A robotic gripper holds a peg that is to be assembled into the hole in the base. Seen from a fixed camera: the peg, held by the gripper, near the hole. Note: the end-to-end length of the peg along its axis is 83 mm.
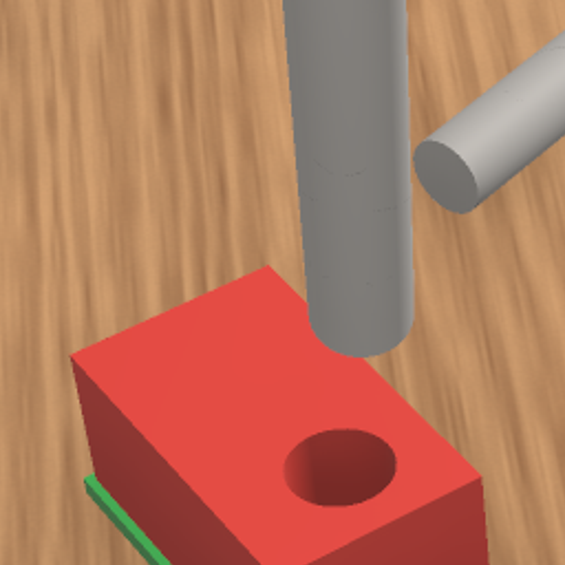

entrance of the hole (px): (339, 467)
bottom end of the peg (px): (361, 312)
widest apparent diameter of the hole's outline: 114 px
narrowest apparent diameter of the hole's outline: 77 px
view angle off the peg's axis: 32°
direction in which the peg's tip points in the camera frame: [-0.08, 0.44, 0.89]
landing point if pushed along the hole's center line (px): (380, 478)
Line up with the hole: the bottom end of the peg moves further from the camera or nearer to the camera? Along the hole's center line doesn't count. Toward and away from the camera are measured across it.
further
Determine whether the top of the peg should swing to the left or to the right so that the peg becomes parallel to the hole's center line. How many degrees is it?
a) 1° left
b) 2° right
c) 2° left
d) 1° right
c
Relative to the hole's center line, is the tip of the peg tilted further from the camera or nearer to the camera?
further
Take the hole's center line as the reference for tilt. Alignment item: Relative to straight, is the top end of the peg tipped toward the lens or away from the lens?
The top end is tipped 17° toward the lens.
